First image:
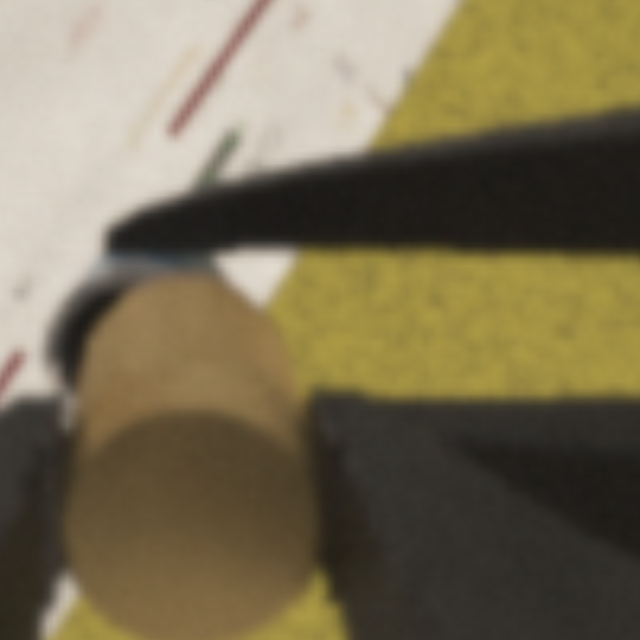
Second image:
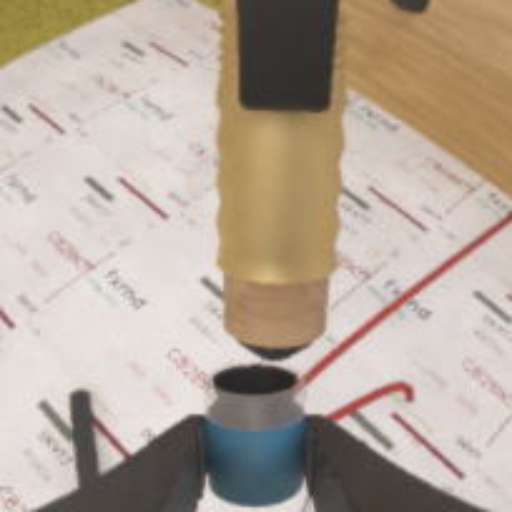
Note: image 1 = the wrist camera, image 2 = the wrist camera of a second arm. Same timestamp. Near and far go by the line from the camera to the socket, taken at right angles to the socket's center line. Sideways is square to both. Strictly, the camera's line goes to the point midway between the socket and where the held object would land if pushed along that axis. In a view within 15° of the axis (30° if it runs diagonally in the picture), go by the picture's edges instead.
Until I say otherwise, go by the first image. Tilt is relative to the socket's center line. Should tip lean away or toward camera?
toward
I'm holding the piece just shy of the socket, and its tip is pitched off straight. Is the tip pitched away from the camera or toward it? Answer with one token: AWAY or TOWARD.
AWAY
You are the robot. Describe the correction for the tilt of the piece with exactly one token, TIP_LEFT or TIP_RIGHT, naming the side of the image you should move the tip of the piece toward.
TIP_RIGHT
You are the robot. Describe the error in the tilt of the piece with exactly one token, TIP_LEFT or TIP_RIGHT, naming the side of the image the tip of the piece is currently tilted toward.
TIP_LEFT
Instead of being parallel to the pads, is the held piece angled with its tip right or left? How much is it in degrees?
0°
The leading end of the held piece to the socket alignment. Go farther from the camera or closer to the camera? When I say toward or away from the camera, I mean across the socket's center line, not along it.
Farther
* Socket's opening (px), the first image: [128, 358]
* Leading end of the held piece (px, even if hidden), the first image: [187, 344]
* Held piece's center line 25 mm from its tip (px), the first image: [188, 404]
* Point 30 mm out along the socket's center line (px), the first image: [80, 438]
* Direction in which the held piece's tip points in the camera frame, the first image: [-0.01, -0.22, 0.98]
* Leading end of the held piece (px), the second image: [274, 353]
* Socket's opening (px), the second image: [254, 378]
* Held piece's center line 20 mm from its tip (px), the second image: [277, 248]
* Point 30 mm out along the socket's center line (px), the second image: [254, 227]
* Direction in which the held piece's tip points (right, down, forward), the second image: [-0.02, 0.87, 0.49]
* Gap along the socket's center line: 8.0 mm
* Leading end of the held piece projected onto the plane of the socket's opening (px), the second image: [274, 394]
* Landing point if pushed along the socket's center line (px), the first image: [196, 326]
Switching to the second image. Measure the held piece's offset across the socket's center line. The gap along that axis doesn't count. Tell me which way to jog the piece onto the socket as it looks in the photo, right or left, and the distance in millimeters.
Left, 3.7 millimeters
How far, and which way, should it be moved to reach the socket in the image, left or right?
3.7 mm left
